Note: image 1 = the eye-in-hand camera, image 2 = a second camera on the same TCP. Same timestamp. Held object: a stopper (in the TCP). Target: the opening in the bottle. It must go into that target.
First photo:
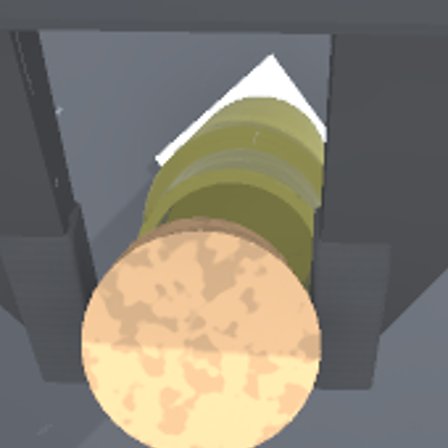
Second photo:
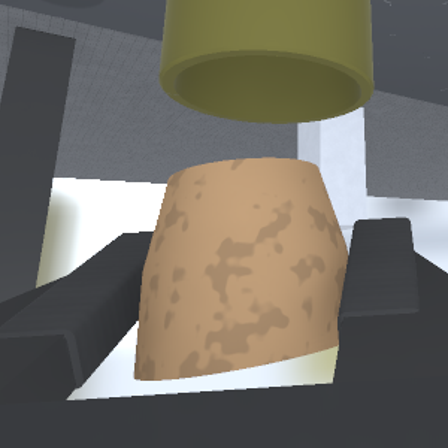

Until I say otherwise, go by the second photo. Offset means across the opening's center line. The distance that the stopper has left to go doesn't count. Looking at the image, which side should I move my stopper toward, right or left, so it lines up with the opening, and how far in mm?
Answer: Right, 3 mm
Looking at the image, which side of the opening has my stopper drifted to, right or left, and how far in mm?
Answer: Left, 3 mm
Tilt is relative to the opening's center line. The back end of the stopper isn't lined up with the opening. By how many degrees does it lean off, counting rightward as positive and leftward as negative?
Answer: +5°
